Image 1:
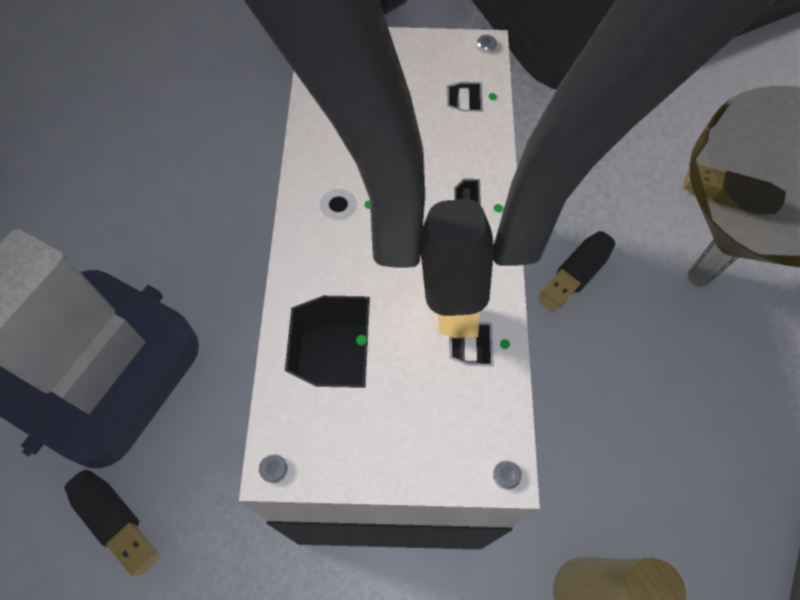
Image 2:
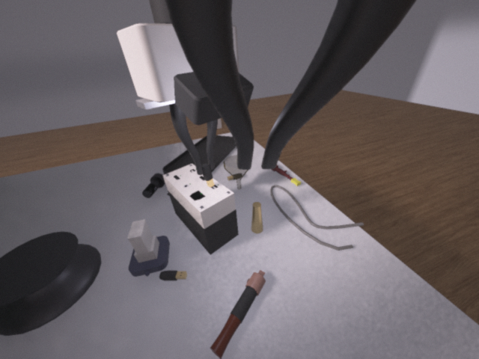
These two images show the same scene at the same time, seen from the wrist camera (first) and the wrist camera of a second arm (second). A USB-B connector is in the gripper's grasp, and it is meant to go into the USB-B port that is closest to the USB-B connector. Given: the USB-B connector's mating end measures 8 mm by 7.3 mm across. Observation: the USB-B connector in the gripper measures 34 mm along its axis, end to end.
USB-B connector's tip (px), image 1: [457, 319]
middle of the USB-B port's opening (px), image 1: [471, 343]
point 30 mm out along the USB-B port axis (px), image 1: [493, 270]
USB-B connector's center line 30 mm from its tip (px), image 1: [456, 234]
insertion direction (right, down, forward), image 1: [-0.01, 0.43, 0.90]
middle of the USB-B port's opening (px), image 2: [214, 187]
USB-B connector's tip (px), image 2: [210, 185]
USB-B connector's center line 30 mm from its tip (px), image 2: [205, 167]
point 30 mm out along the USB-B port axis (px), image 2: [211, 168]
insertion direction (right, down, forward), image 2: [0.06, 0.83, 0.56]
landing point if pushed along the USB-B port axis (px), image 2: [211, 186]
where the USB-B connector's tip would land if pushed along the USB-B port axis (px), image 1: [456, 323]
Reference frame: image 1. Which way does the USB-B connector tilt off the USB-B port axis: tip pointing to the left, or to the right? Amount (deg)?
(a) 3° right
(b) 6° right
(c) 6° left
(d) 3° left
b
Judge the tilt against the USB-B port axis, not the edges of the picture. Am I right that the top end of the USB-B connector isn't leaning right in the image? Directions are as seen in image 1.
Yes
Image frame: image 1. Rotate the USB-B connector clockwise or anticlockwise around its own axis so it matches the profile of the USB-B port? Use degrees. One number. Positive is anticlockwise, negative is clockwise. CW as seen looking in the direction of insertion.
-3
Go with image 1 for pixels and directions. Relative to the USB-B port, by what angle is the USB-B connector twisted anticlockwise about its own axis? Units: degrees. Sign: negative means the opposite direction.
3
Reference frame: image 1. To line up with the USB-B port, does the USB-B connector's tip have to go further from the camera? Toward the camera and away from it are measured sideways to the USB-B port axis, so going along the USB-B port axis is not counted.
no
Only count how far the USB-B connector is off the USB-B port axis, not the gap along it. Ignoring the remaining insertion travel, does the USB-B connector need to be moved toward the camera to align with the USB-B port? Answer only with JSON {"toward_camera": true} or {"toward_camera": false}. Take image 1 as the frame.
{"toward_camera": true}
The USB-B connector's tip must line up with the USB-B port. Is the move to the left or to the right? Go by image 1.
right
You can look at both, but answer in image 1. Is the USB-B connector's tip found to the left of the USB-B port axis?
yes
